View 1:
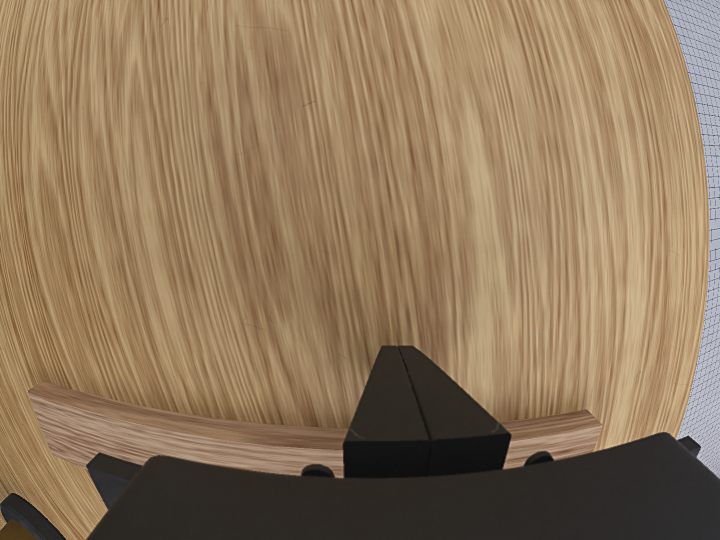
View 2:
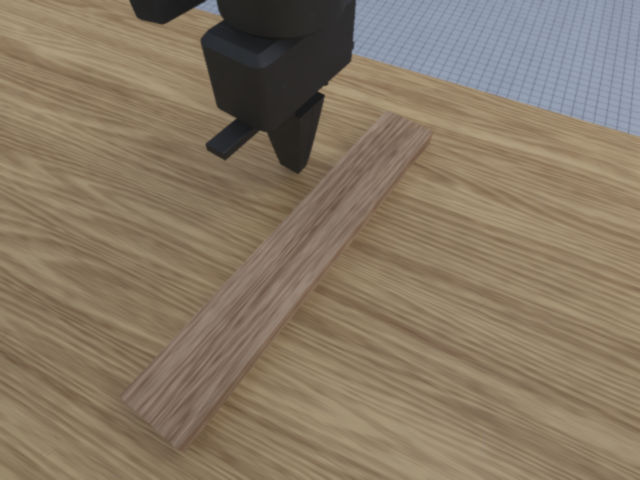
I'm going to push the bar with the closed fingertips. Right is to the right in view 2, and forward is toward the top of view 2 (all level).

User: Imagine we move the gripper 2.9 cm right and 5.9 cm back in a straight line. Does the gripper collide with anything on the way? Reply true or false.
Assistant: true
